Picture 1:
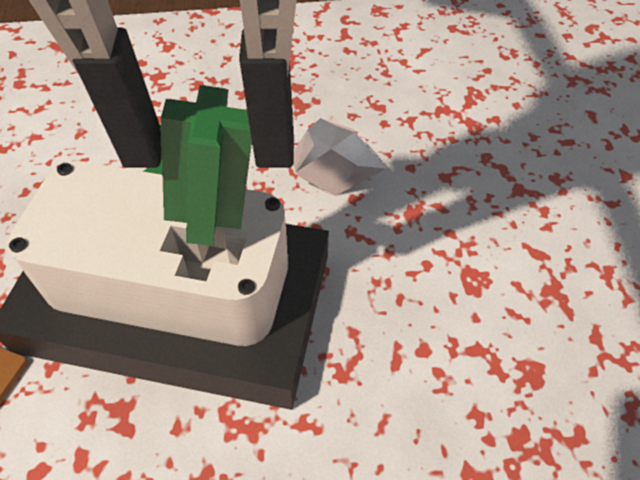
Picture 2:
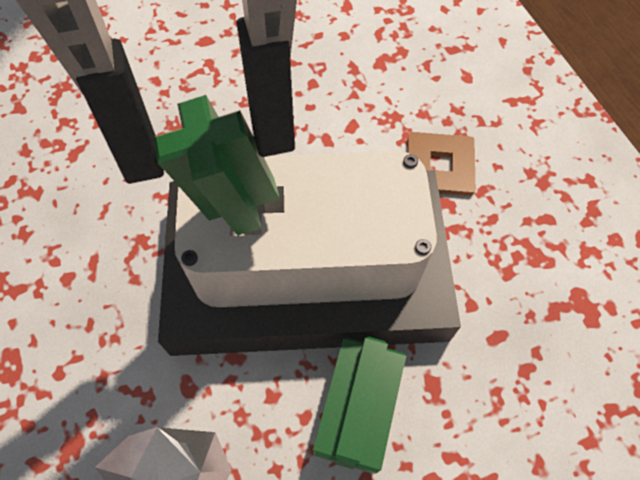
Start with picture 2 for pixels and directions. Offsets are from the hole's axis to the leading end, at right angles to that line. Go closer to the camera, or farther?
Farther.
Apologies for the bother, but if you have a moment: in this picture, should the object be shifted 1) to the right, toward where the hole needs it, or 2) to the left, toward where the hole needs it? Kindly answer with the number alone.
1
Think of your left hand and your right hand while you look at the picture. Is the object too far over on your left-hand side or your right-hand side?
It's too far over on the left-hand side.
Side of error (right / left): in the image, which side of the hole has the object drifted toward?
Left
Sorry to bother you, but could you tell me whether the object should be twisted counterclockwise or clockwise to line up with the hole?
Clockwise
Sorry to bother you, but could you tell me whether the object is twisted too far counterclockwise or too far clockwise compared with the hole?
Counterclockwise
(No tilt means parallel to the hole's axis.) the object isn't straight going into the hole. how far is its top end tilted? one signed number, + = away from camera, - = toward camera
-4°
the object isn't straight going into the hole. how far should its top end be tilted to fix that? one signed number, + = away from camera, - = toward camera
+4°
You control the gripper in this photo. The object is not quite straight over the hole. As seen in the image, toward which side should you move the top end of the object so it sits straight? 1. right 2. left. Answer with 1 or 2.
1
